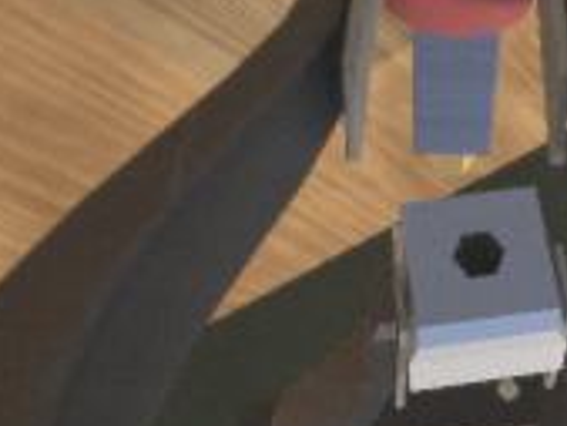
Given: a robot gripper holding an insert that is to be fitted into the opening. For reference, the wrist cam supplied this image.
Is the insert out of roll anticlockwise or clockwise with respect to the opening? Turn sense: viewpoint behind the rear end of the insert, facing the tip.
clockwise
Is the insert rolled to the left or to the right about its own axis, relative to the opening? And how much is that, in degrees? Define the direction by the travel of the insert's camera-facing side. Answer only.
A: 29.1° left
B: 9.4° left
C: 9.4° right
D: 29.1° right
B
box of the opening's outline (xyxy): [455, 233, 502, 275]
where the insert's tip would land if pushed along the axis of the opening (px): (449, 233)
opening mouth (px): (478, 254)
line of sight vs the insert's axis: 30.0°
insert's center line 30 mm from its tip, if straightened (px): (453, 39)
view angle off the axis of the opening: 25.9°
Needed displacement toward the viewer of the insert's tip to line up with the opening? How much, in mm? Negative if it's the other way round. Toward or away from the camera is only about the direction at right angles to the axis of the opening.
+3.3
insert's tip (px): (451, 159)
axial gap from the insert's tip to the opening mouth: 23.8 mm
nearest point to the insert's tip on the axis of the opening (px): (483, 180)
